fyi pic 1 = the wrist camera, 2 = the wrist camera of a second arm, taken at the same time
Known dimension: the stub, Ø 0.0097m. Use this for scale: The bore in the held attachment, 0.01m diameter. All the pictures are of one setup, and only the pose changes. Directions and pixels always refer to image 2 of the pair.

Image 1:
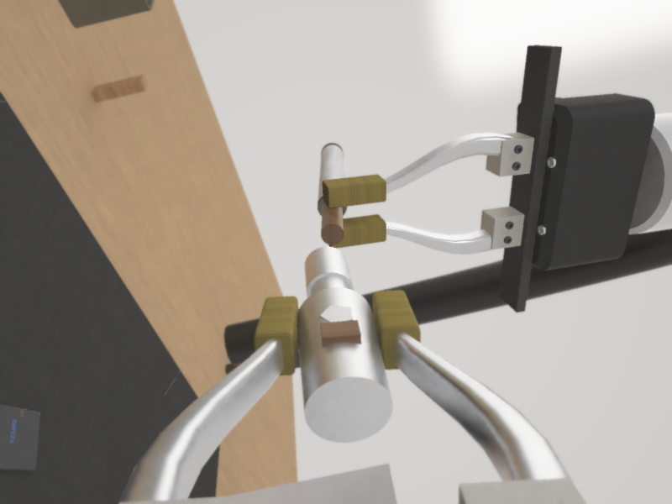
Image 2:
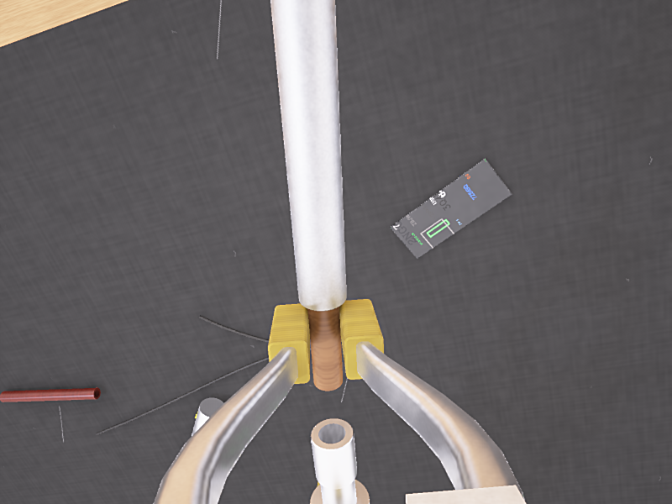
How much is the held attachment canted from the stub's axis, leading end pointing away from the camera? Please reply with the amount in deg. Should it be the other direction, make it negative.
4.9
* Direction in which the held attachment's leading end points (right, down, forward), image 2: [-0.08, -0.91, -0.41]

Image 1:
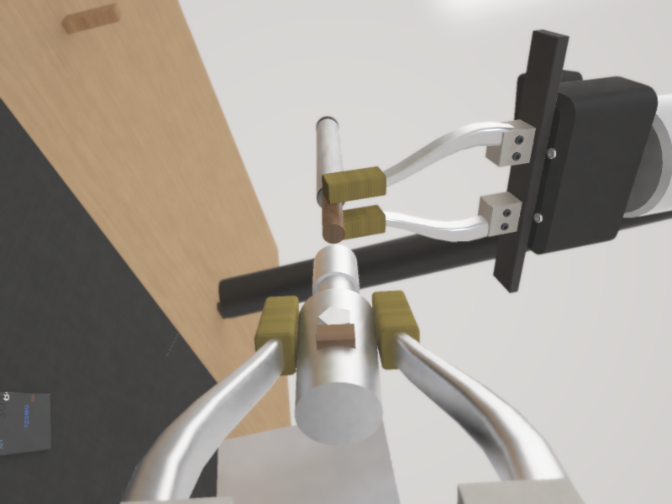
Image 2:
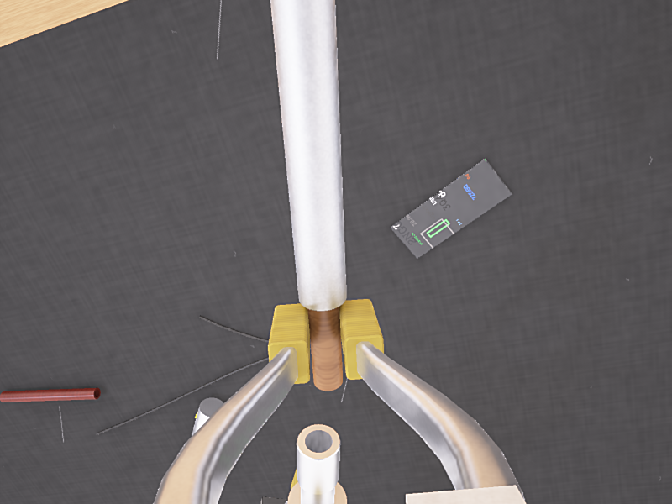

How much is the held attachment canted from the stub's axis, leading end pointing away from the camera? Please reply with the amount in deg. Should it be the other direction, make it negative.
-1.1
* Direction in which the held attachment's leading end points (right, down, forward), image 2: [0.03, -0.87, -0.49]

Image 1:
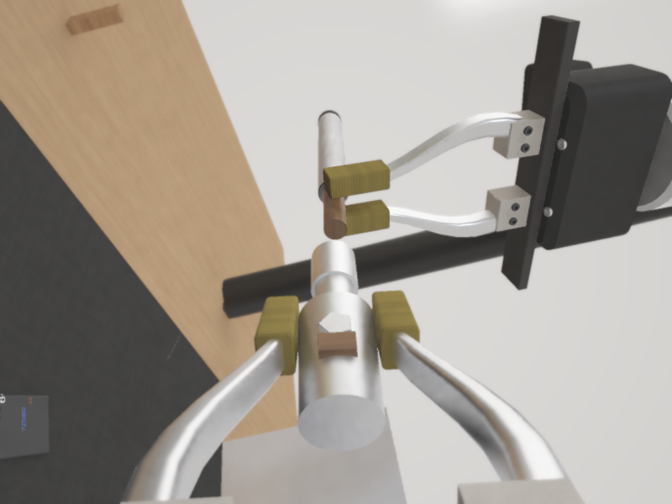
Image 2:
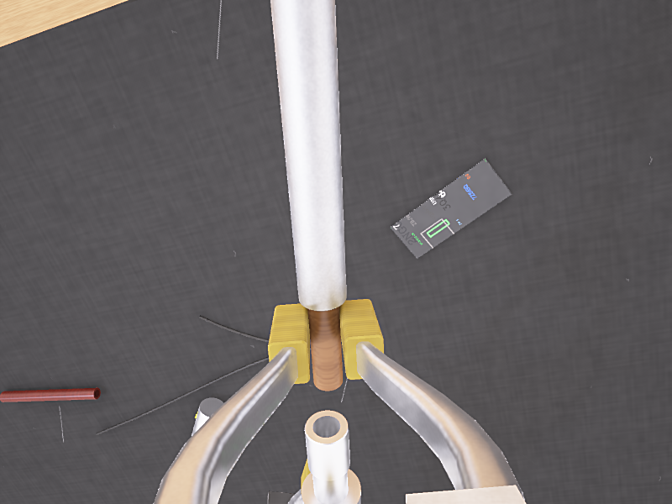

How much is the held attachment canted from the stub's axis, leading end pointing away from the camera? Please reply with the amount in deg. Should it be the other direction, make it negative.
0.3
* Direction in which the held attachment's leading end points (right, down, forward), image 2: [-0.04, -0.88, -0.48]

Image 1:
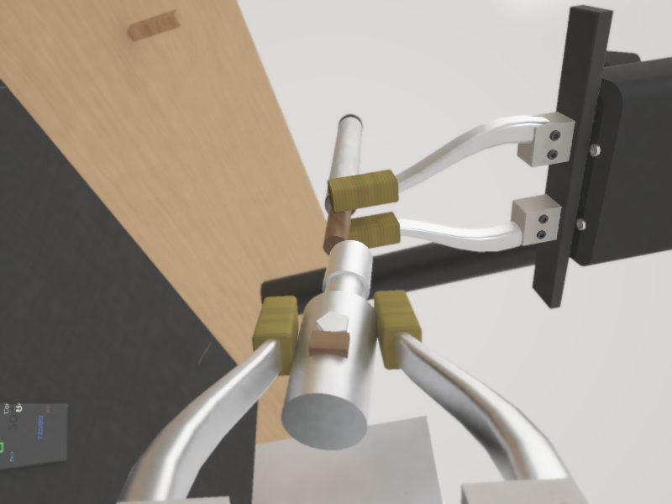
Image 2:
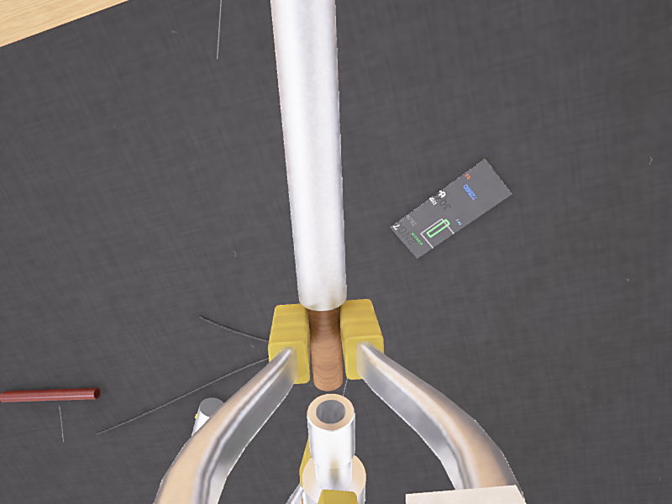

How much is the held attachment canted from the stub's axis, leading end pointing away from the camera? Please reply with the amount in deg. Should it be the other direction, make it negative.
-2.9
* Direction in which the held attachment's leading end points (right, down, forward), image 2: [-0.03, -0.85, -0.52]

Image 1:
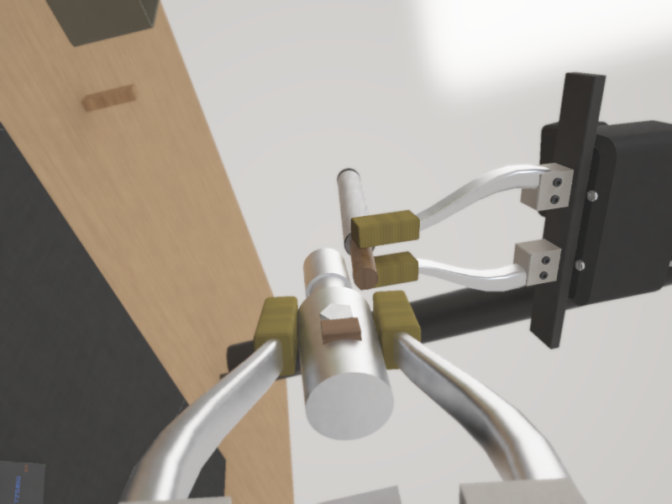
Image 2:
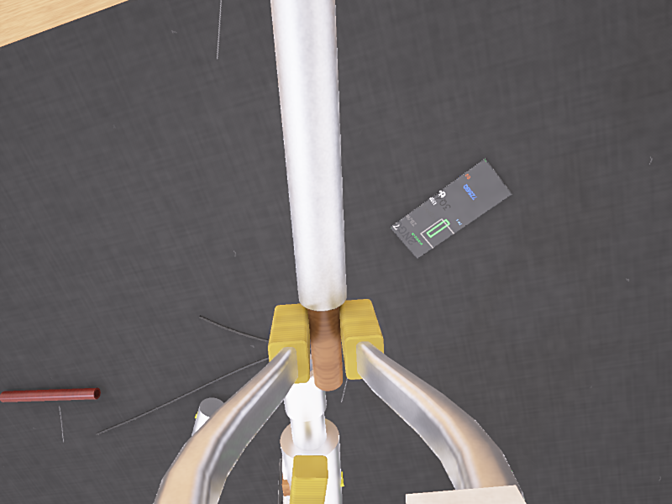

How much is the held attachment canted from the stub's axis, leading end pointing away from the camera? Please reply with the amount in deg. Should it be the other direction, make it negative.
4.5
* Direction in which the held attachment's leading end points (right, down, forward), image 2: [-0.07, -0.91, -0.41]
